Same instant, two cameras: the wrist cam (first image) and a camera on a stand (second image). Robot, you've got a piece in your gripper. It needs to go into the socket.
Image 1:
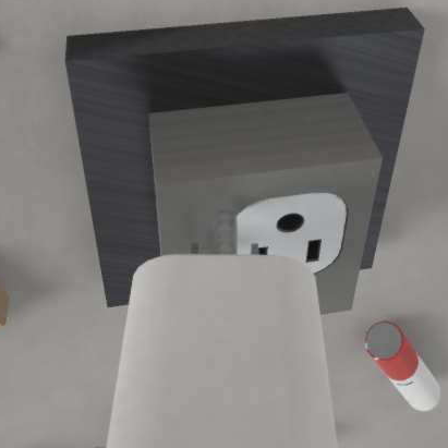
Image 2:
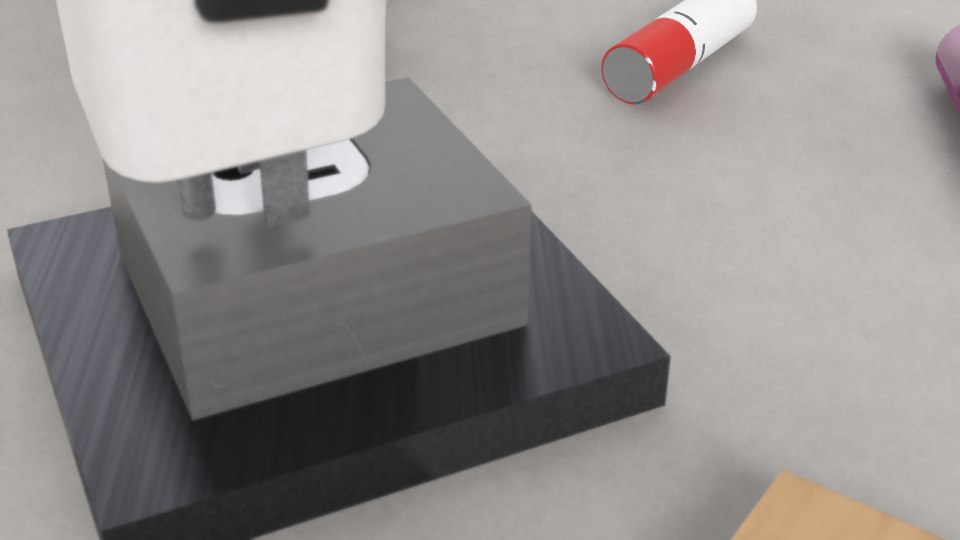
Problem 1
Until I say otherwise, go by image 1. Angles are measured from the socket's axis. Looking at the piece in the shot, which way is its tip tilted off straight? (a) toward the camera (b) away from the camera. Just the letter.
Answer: b

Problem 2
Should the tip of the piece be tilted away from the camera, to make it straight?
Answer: No

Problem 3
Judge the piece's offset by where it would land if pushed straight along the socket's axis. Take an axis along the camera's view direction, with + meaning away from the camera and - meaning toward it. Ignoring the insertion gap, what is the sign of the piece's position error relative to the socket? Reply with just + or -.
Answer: -

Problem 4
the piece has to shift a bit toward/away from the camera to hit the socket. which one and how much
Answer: away, 12.0 mm

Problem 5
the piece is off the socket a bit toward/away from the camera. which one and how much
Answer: toward, 12.0 mm

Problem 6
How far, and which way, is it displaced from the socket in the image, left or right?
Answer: 13.2 mm left

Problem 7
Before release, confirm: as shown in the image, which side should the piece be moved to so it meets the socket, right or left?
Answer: Right

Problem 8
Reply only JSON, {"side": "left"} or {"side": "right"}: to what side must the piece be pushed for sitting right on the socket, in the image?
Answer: {"side": "right"}

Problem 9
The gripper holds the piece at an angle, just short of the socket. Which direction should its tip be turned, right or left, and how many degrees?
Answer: Left, 10 degrees

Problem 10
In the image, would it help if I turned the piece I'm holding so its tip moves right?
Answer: No
